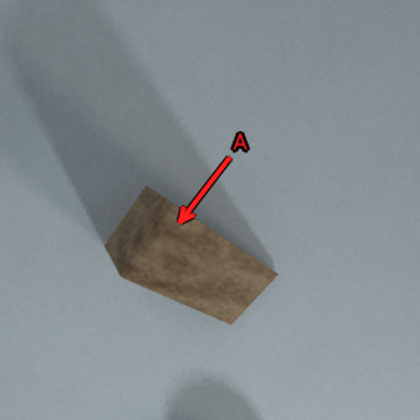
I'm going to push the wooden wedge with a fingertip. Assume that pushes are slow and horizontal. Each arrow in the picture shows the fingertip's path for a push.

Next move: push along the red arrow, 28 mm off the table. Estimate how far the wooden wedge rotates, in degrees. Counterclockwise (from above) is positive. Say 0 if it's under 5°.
16
